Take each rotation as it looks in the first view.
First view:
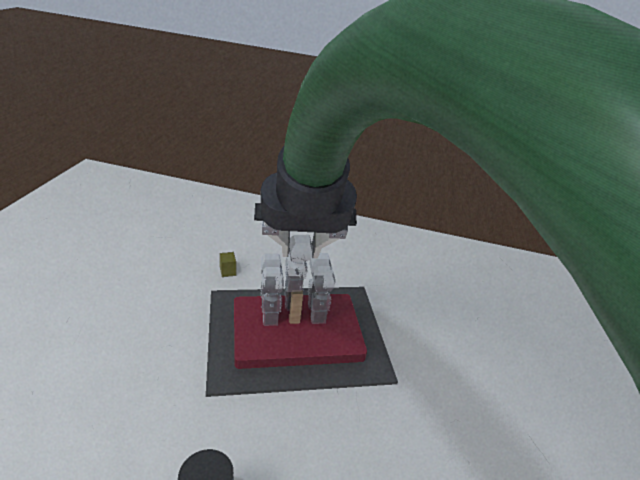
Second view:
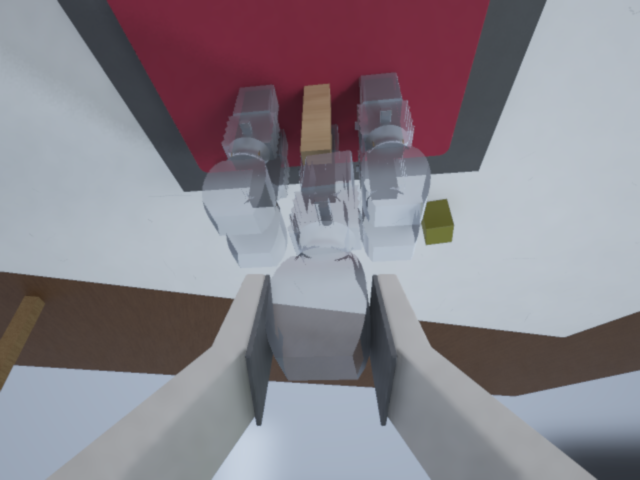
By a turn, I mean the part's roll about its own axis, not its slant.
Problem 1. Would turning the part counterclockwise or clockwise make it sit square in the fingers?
Clockwise
